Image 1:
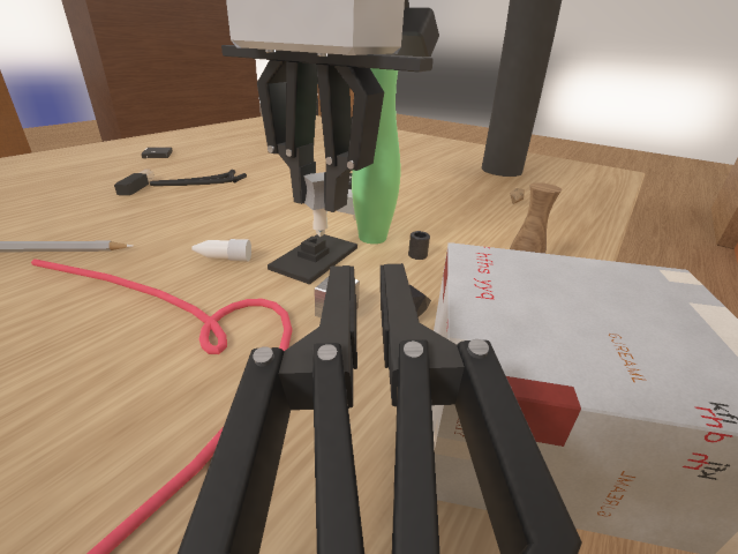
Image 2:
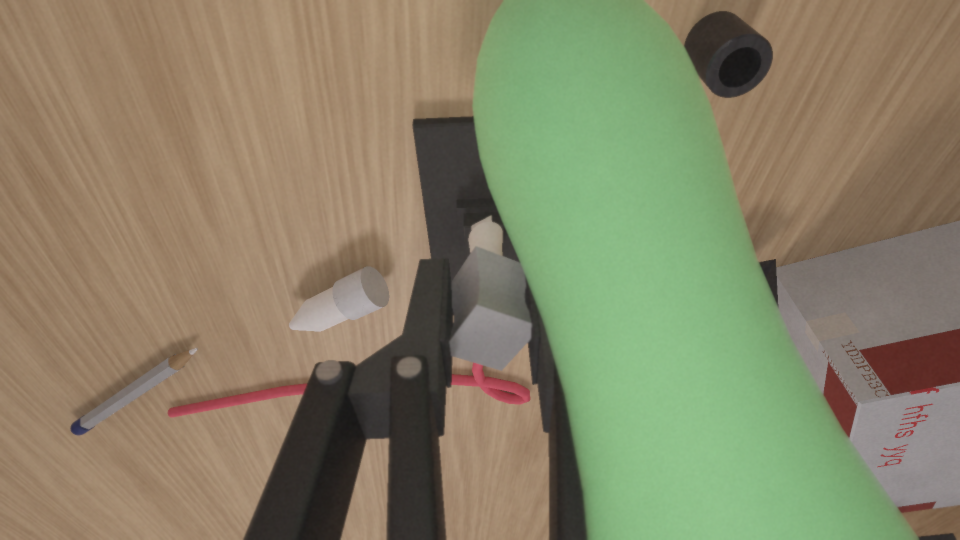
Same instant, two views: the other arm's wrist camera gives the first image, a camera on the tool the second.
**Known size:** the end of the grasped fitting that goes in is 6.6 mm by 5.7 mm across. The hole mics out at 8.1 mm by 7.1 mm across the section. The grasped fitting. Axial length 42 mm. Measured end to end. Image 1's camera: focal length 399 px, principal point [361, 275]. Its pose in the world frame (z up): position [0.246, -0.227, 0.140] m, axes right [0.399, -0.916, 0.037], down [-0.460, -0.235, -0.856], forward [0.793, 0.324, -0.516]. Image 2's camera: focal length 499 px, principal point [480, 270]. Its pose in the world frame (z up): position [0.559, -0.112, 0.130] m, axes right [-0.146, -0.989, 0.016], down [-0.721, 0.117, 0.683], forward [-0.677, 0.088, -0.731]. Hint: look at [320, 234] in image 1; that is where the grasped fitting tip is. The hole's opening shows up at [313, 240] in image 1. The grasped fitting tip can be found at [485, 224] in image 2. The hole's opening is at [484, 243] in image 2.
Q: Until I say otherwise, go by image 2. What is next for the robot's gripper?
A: Roll the grasped fitting 30° anticlockwise, as seen from its back end. Move the grasped fitting 8.3 mm further from the camera. Then push it straight in.
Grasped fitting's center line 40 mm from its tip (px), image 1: [319, 179]
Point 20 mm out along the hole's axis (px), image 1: [312, 214]
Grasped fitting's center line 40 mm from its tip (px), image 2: [489, 333]
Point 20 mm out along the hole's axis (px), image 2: [485, 291]
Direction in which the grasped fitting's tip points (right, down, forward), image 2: [-0.02, -0.68, 0.73]
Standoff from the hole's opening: 1.6 mm
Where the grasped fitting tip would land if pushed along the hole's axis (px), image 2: [484, 221]
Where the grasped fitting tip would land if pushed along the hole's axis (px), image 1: [320, 236]
